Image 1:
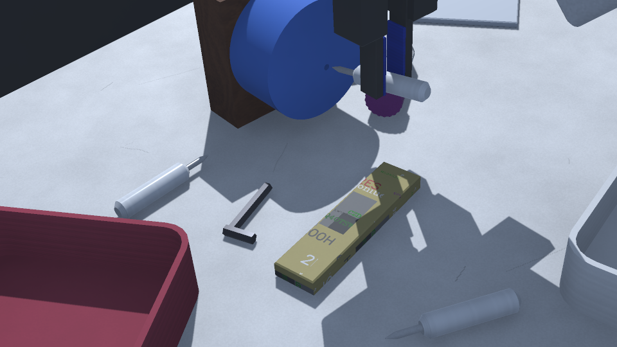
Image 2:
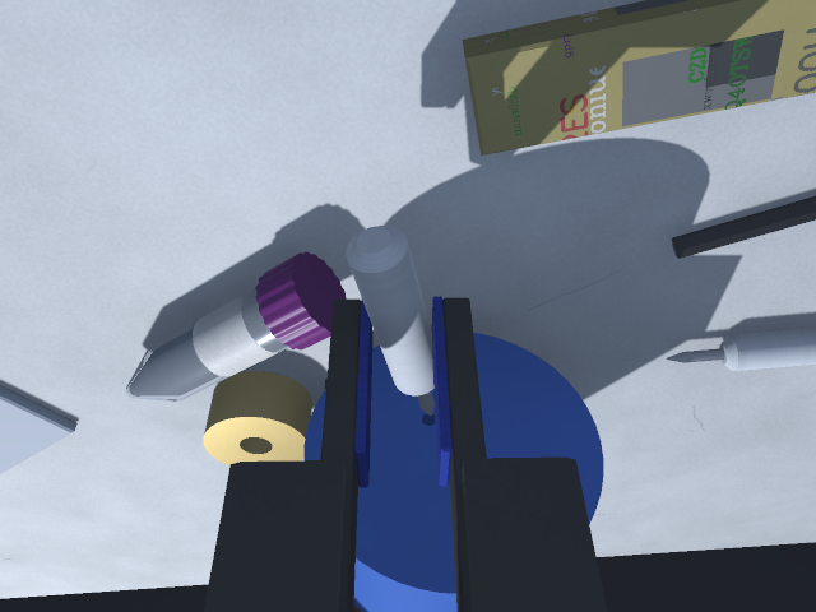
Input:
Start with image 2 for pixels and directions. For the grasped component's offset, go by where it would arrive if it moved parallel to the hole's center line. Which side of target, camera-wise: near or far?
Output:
Near.

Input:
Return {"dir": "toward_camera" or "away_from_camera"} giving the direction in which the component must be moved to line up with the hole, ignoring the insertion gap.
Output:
{"dir": "away_from_camera"}

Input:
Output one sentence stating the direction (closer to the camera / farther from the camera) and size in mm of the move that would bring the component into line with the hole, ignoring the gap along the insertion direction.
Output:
Move it 1.8 mm farther from the camera.

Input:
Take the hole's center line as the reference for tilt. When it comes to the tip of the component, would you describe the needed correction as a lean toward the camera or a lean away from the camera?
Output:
Toward

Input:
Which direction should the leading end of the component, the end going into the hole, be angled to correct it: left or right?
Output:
left

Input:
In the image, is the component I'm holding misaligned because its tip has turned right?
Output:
Yes

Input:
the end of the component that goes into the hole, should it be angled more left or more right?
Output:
left
